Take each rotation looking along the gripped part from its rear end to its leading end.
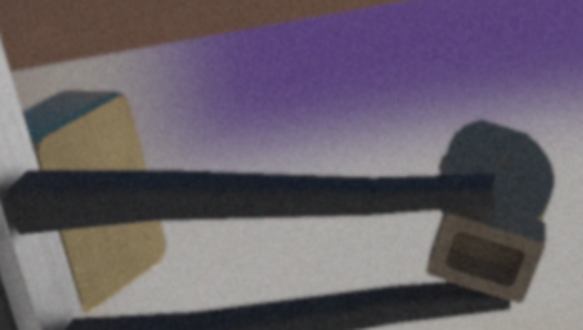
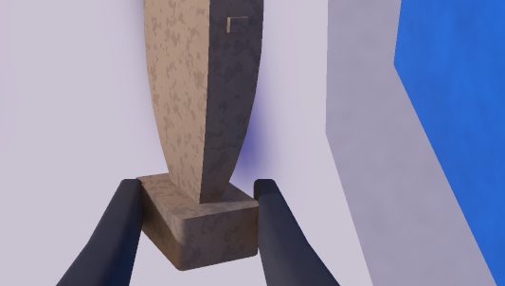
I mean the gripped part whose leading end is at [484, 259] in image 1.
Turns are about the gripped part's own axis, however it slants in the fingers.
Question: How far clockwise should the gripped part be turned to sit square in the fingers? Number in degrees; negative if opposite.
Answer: 25.3
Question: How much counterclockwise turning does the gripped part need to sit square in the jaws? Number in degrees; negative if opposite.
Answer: -25.3
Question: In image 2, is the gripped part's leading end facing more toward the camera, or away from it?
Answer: away
